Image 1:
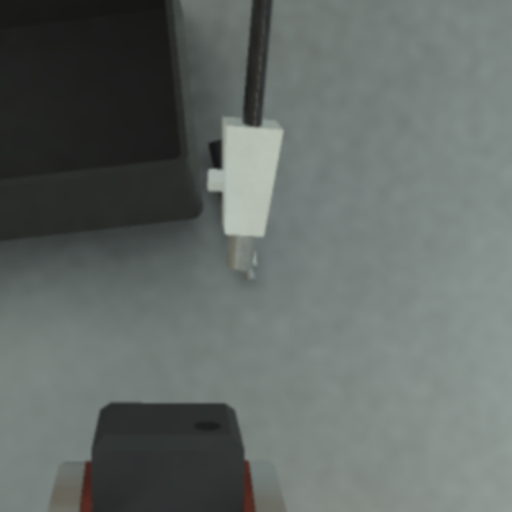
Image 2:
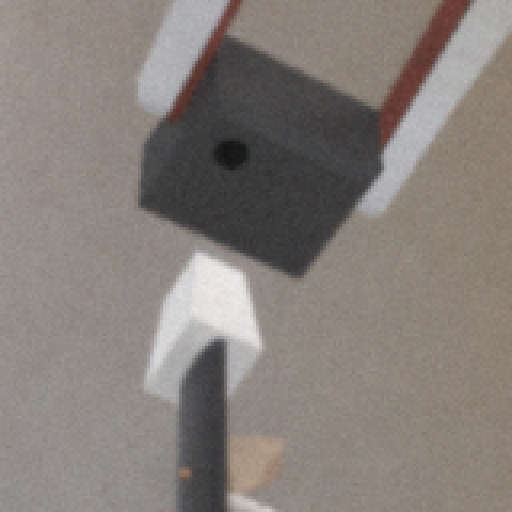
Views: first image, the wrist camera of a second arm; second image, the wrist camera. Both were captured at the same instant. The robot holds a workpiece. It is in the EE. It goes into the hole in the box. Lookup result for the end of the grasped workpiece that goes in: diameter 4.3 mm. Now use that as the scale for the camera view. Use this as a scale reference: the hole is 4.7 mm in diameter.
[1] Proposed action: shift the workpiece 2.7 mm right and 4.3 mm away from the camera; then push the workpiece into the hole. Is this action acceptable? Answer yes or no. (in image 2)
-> No. Tilt the workpiece's rear end 8° away from the camera, pivoting on its tip. Then make that move, and slide it straight in.
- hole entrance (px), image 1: (207, 425)
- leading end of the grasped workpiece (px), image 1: (239, 266)
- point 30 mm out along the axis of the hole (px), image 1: (210, 247)
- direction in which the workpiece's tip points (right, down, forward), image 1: [-0.08, 0.92, 0.38]
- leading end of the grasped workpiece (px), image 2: (204, 260)
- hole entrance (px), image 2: (231, 154)
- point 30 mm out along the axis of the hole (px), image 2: (227, 305)
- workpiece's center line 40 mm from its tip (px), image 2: (201, 477)
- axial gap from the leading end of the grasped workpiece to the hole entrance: 27.4 mm
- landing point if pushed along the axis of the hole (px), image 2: (210, 124)
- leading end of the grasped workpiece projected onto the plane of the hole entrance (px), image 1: (234, 431)
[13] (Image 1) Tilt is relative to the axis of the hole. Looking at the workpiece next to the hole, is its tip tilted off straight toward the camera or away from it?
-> Its tip is tilted off away from the camera.
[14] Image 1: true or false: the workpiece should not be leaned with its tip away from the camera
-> true
